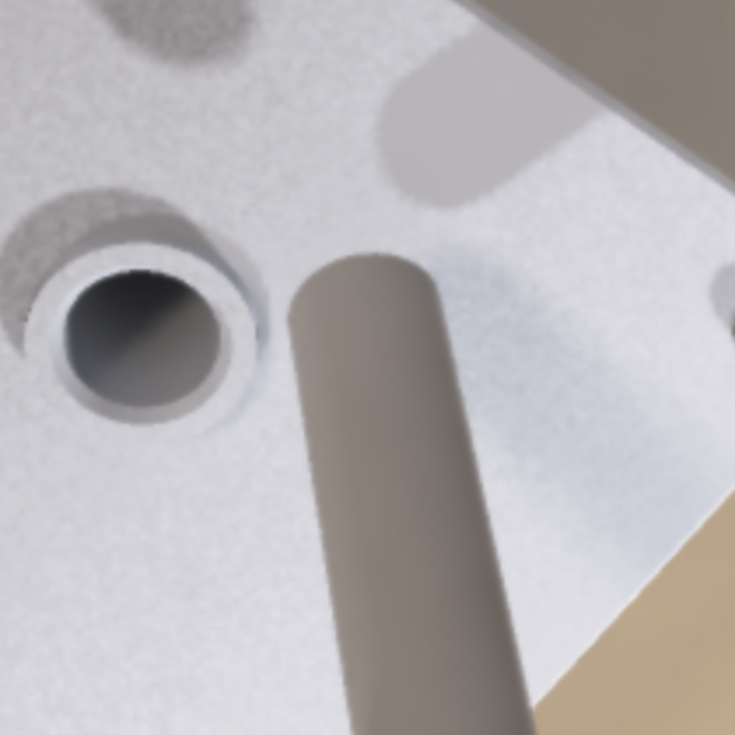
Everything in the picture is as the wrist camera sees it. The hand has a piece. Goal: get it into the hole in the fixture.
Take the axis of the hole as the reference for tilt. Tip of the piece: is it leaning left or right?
Left.

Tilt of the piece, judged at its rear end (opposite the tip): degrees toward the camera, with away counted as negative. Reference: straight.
-8.8°

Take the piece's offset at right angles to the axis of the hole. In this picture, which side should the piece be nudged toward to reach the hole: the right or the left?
It should be nudged toward the left.

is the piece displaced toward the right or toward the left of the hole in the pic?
toward the right

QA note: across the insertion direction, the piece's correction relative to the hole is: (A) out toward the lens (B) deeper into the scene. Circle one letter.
B

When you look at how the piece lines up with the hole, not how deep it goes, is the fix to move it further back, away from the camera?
Yes

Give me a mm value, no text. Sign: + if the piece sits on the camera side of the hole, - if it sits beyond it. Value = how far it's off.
7.2
